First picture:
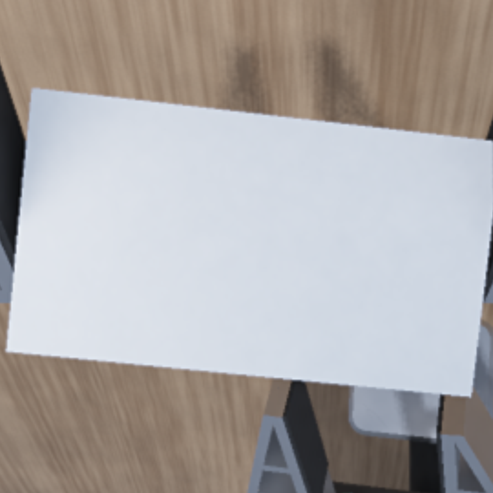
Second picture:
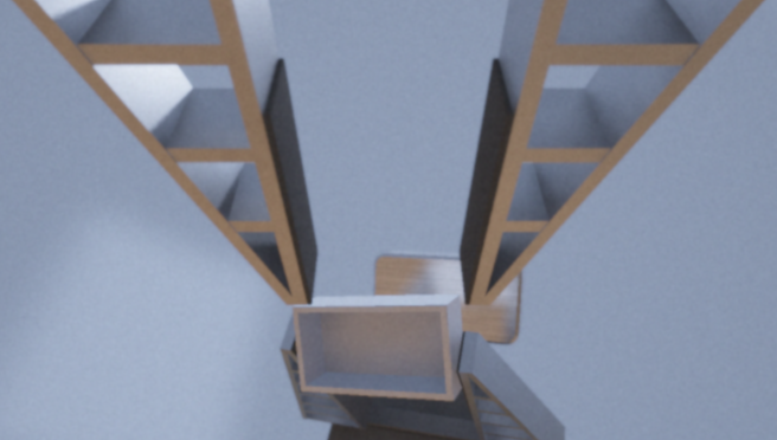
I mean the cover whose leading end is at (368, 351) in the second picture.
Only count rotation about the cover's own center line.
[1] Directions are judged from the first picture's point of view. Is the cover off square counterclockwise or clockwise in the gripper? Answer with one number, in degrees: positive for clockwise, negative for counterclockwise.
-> +6.2

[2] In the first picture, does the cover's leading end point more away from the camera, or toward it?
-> Away

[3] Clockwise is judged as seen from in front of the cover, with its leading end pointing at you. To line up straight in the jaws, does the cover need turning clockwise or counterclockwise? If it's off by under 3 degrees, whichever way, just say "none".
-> Clockwise
